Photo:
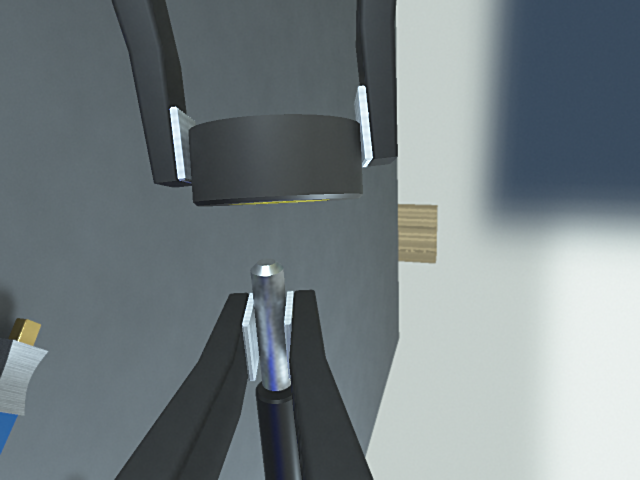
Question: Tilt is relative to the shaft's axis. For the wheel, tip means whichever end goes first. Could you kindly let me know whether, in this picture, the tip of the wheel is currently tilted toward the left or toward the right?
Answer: The tip is tilted toward the left.

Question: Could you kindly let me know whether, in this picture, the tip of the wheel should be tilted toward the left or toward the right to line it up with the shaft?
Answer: The tip should be tilted toward the right.

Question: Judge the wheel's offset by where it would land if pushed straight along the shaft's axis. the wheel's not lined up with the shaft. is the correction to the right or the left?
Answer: to the left

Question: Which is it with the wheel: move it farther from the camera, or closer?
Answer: Move it closer to the camera, 1.0 mm.

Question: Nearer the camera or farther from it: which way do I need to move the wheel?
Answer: Nearer the camera.

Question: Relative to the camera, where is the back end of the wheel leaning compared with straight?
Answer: Away from the camera

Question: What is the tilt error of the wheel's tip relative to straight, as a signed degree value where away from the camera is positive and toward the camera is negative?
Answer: -18°

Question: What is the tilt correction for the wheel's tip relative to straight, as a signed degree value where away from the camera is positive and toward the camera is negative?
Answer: +18°
